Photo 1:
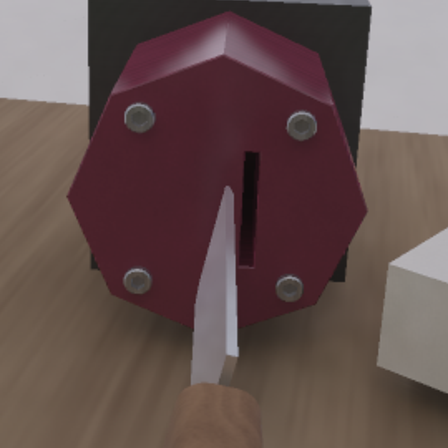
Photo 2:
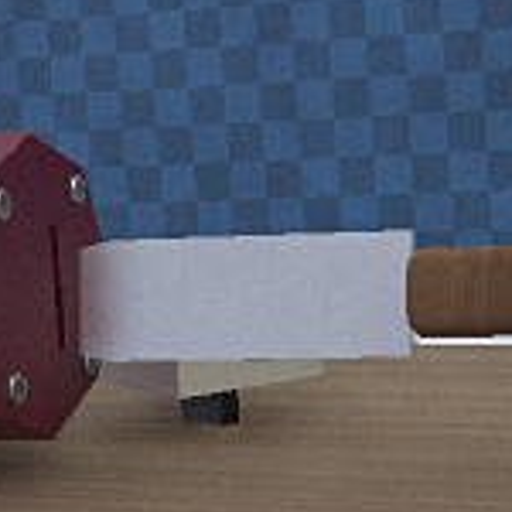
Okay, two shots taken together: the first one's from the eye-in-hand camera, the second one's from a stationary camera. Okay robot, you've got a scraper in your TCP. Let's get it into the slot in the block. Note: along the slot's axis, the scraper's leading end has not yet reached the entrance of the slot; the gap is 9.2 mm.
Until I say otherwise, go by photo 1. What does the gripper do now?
Twist the scraper 12 deg anticlockwise, as seen from its rear end. Move the scraper 7 mm to the right and 2 mm toward the viewer. Then push it straight in.
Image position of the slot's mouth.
(249, 211)
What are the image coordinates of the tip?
(214, 234)
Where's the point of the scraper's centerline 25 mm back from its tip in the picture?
(213, 284)
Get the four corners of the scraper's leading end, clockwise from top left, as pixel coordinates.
(225, 186), (229, 187), (203, 280), (199, 280)
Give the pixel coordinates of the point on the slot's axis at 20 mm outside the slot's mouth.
(248, 246)
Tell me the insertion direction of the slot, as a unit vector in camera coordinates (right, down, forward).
[0.02, -0.38, 0.92]
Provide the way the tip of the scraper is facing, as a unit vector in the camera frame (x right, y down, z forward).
[-0.01, -0.38, 0.92]
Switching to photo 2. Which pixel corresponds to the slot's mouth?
(58, 287)
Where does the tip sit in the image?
(81, 301)
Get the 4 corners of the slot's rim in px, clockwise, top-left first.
(49, 226), (56, 224), (66, 348), (59, 351)
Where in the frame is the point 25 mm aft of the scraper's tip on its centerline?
(188, 299)
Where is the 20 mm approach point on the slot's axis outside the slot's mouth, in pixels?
(140, 286)
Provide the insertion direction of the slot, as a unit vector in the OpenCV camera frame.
[-0.93, 0.02, 0.36]
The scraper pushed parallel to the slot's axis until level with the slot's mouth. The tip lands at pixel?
(43, 302)
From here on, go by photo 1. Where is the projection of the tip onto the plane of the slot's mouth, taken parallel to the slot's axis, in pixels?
(215, 218)
